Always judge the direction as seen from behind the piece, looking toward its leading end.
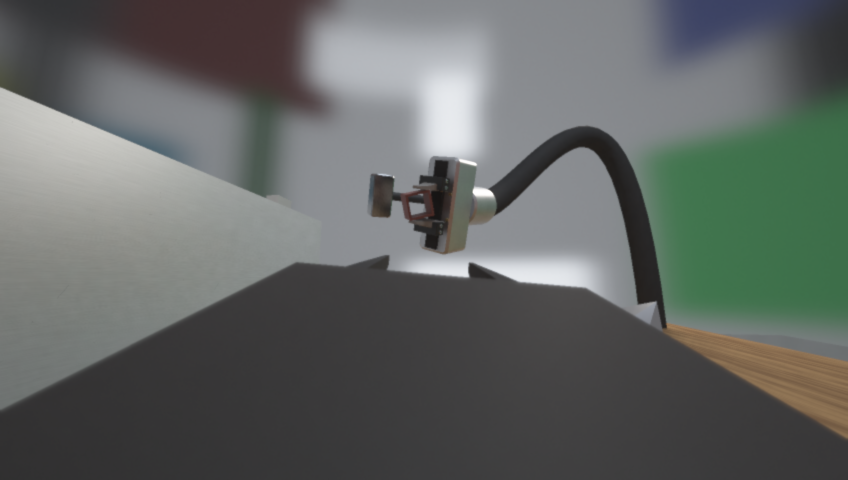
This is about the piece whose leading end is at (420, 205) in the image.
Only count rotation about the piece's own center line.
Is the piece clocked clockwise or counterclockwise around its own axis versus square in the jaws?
clockwise
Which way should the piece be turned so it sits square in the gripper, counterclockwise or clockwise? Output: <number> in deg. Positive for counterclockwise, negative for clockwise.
17
